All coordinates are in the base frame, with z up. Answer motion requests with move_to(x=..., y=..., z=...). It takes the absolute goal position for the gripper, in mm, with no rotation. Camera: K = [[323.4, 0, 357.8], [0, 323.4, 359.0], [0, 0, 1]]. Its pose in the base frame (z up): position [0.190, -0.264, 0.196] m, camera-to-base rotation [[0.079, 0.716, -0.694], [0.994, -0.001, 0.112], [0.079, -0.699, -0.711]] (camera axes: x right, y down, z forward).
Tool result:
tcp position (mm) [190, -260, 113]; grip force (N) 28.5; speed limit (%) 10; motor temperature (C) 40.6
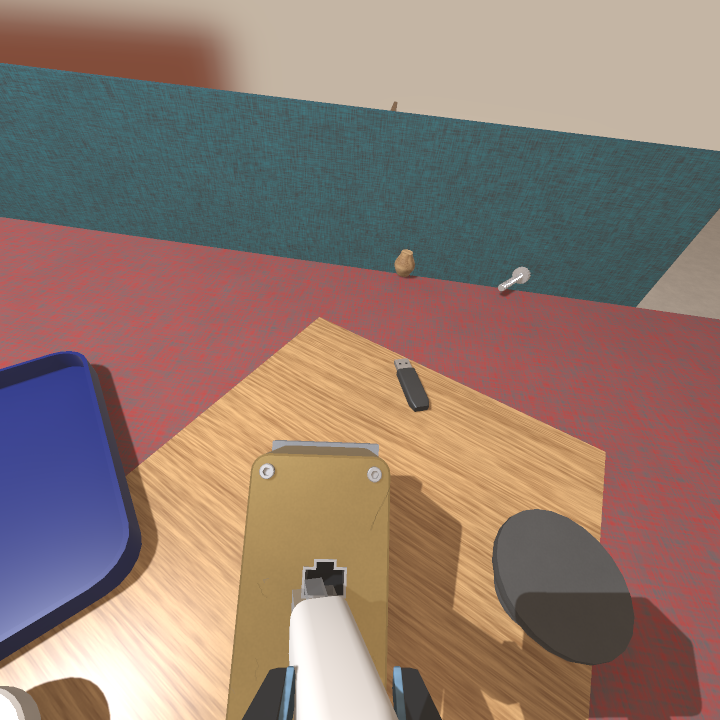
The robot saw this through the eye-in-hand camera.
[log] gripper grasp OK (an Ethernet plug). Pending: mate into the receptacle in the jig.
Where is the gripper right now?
[190, -260, 113]
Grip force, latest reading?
28.5 N
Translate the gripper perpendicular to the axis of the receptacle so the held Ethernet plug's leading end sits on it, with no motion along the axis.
move_to(x=189, y=-257, z=114)
